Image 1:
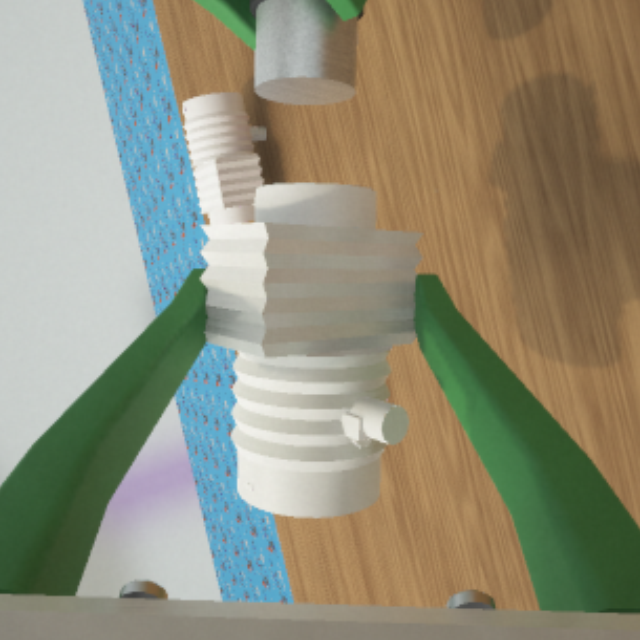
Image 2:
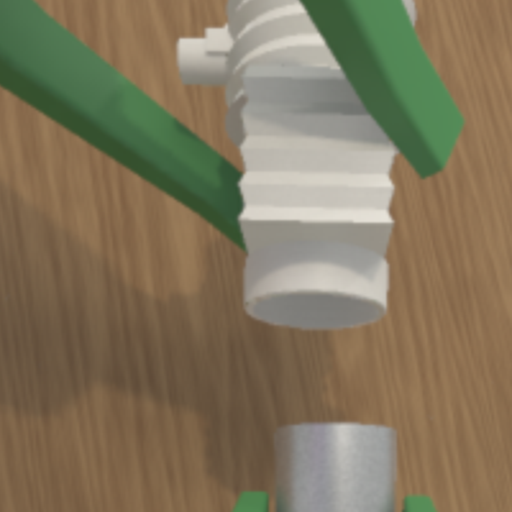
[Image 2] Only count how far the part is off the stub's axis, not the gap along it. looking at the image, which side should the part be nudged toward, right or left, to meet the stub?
right
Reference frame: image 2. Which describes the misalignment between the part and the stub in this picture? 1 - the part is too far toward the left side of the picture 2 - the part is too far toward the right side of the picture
1
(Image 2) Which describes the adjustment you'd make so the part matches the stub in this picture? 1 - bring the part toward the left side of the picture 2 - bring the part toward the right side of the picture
2
